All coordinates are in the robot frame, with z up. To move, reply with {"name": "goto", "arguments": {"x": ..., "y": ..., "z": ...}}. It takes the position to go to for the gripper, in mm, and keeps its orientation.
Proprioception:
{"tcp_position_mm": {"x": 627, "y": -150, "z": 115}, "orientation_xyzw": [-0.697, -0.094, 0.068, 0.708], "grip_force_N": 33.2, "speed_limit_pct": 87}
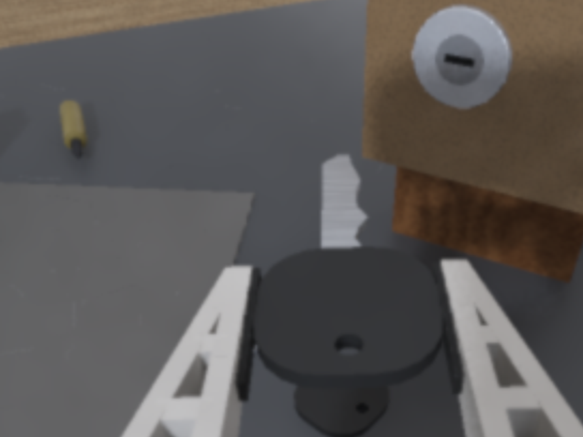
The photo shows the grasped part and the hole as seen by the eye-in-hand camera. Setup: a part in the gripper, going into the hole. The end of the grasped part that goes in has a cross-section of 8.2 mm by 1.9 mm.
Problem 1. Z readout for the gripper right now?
115 mm
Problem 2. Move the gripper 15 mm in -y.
{"name": "goto", "arguments": {"x": 627, "y": -165, "z": 115}}
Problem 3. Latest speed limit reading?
87%
